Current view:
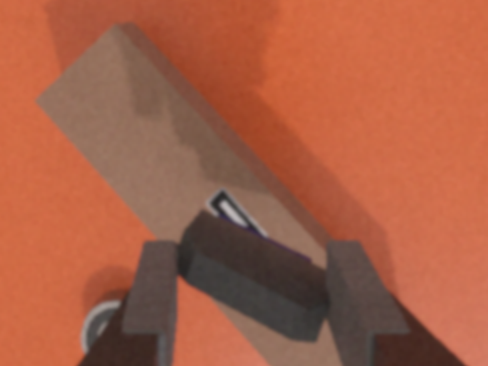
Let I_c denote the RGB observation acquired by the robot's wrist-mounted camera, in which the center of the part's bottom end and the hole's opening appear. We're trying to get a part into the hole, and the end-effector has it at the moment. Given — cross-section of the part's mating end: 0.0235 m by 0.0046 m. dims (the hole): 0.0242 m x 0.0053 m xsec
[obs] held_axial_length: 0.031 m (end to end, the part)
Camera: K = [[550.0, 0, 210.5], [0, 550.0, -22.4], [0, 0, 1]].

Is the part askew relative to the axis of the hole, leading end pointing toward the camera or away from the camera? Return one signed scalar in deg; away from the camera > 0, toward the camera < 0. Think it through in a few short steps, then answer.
Leading end at [260, 244]
30 mm back along its center line: [244, 293]
If it were straight, that would be at [266, 314]
The difference has a component of 19.6 px toward the camera
At about 5.71 px/mm, that's 19.6 / 5.71 = 3.4 mm
Its back end leans asin(3.4 / 30) = 7° that way, so its leading end points away from the camera
Answer: 7
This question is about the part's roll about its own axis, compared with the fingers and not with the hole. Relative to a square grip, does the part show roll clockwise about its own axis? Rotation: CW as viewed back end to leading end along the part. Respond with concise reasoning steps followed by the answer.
Across its leading end, its midline runs from [215, 221] to [308, 267]
Square in the fingers, that would run from [211, 241] to [311, 247]
So it's rolled about 23° clockwise
Answer: yes
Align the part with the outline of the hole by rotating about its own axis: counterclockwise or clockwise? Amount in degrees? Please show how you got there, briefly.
Across its leading end, its midline runs from [215, 221] to [308, 267]
Matched to the hole, that would run from [227, 204] to [295, 286]
So it's rolled about 25° counterclockwise
Answer: clockwise, 25°
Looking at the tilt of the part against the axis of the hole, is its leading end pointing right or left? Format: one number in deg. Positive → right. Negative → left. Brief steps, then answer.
Leading end at [260, 244]
30 mm back along its center line: [244, 293]
If it were straight, that would be at [266, 314]
The difference has a component of 20.5 px left
At about 5.52 px/mm, that's 20.5 / 5.52 = 3.7 mm
Its back end leans asin(3.7 / 30) = 7° that way, so its leading end points right
Answer: 7
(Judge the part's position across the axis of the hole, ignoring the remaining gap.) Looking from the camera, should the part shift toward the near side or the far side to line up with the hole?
Far side
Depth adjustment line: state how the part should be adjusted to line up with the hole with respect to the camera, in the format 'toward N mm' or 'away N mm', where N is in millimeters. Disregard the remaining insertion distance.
away 1.4 mm
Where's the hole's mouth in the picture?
[247, 231]
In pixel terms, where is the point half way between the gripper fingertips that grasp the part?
[251, 280]
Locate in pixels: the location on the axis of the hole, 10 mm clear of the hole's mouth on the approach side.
[248, 248]
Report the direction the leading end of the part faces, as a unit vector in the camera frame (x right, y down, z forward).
[0.18, 0.17, 0.97]
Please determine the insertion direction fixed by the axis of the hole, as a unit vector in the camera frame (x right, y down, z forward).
[0.06, 0.06, 1.00]
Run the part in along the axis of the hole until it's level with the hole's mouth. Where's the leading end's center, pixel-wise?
[259, 226]
